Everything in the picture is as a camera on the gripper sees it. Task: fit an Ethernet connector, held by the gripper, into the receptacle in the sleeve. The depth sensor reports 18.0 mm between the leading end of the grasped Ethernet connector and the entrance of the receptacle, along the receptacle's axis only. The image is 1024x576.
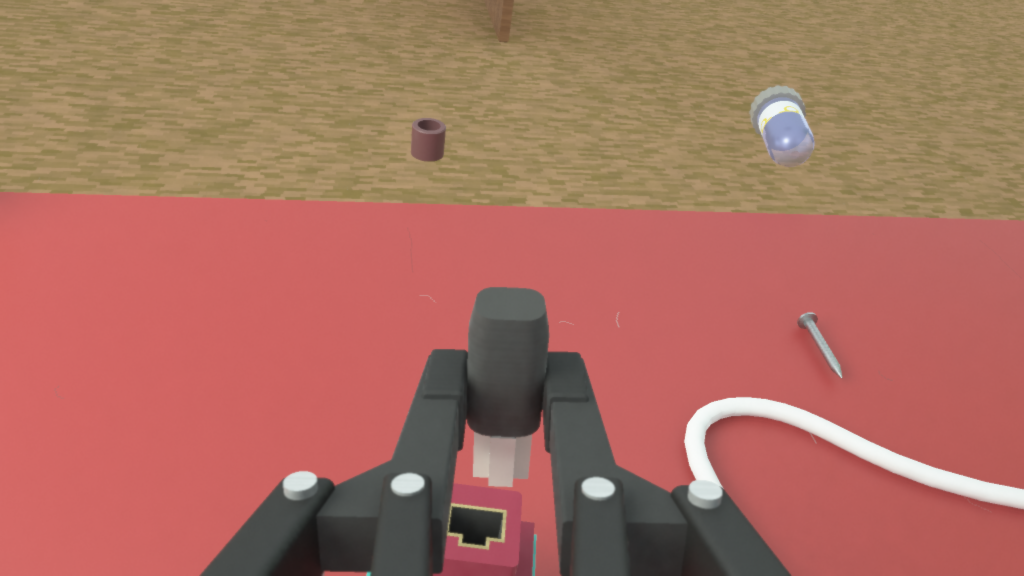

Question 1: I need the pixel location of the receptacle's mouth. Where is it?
(476, 522)
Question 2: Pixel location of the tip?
(500, 466)
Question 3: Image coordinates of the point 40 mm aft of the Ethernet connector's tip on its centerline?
(509, 320)
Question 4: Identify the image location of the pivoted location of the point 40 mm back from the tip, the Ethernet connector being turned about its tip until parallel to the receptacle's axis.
(527, 327)
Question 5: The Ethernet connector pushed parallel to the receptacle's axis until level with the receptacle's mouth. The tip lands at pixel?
(491, 515)
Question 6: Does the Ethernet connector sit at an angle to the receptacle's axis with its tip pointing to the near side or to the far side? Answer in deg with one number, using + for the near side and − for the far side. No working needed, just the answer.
2
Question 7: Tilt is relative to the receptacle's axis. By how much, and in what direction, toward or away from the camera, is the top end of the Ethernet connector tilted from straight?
2° away from the camera
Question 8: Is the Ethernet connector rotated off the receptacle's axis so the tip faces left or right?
Right
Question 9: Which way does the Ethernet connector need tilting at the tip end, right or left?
Left
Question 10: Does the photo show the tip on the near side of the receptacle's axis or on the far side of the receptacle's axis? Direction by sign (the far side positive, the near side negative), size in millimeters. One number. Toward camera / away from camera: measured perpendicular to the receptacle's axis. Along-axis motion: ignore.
2
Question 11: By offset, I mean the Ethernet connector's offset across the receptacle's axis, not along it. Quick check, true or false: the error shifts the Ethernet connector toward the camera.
False
